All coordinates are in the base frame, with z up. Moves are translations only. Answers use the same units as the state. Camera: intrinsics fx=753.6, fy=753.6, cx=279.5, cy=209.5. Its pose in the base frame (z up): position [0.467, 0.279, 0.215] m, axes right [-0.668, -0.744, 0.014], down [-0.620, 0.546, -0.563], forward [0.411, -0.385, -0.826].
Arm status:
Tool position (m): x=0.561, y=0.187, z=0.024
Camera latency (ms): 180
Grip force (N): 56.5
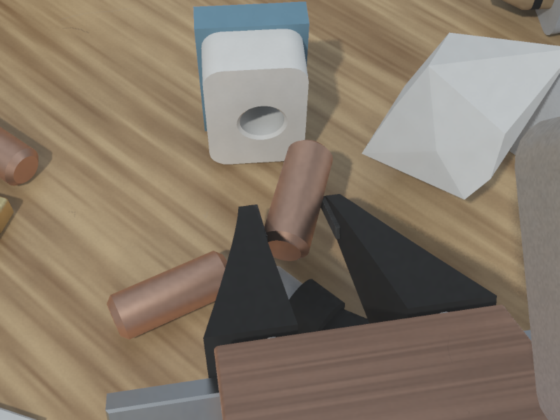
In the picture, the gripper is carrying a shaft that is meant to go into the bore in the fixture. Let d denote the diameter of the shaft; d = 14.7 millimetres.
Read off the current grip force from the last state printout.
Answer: 56.5 N
